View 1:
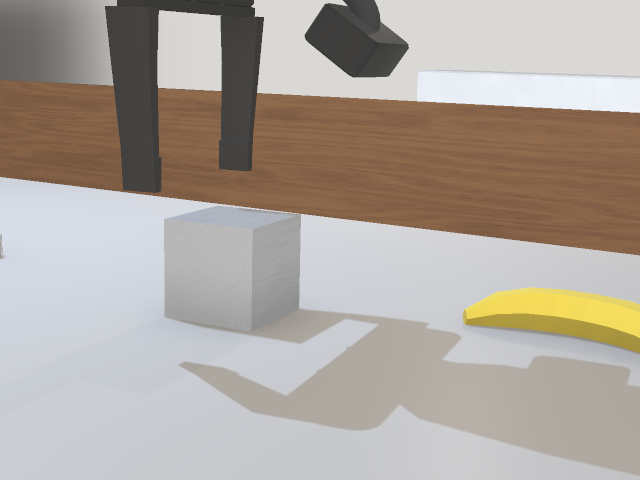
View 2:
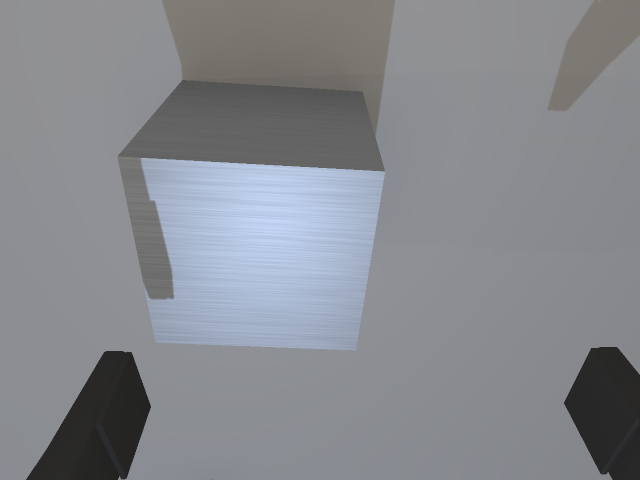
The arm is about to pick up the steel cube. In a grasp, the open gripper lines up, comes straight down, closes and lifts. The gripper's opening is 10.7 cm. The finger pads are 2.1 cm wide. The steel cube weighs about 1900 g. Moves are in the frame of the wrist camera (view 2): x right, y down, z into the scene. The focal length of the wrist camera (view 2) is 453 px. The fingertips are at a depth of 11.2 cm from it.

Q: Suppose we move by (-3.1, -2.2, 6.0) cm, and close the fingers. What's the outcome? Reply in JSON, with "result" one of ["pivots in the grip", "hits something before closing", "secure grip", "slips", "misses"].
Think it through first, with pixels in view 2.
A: Open fingertips: (122, 273) and (404, 271)
Their height above the table: 2.7 cm
Way in: clear.
The fingers overlap it by 3.6 cm from their tips.
Width at the pads: 6.3 cm
Once gripped, the pads press on it head-on.
Weight: about 1900 g
Center of mass: (265, 209), 2.9 cm horizontally from the middle of where it's gripped
That's more twist than the pads can resist.
Answer: {"result": "pivots in the grip"}
